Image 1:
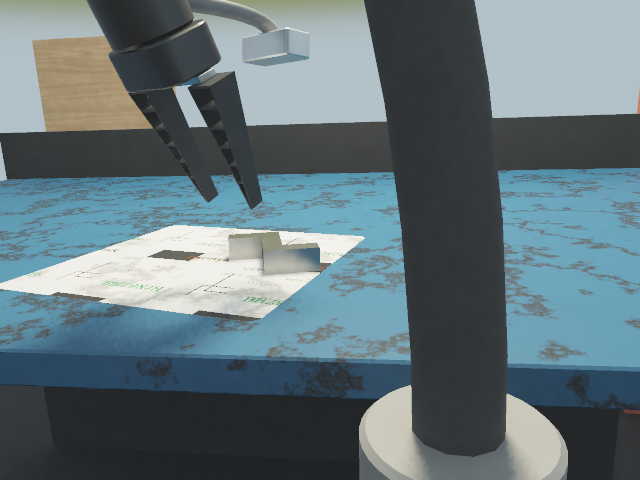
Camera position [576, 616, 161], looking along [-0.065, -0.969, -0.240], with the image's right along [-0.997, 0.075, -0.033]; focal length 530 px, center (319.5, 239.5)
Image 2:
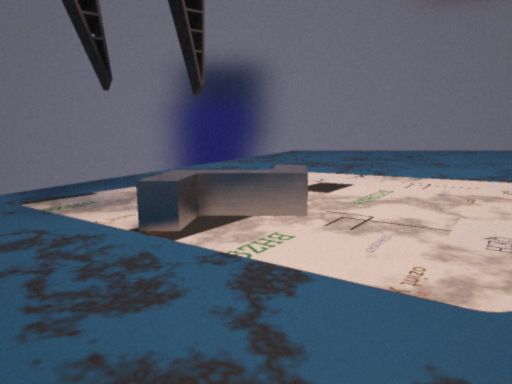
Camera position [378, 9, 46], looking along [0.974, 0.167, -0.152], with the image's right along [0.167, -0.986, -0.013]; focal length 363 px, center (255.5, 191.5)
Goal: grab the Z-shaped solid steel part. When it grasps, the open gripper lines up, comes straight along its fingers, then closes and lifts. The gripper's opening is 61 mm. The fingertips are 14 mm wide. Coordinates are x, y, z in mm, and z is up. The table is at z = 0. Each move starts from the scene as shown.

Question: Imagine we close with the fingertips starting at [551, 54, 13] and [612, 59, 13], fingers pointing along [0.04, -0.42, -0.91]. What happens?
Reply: It's held firmly, and lifts cleanly.

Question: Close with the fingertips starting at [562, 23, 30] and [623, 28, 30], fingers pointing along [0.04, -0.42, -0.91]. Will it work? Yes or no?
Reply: No

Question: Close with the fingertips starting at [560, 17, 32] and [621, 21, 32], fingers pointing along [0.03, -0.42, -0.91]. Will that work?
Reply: No

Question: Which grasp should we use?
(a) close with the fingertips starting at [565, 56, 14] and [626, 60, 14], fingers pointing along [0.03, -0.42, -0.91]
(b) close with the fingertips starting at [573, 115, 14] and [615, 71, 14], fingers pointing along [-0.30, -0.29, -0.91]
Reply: (a)
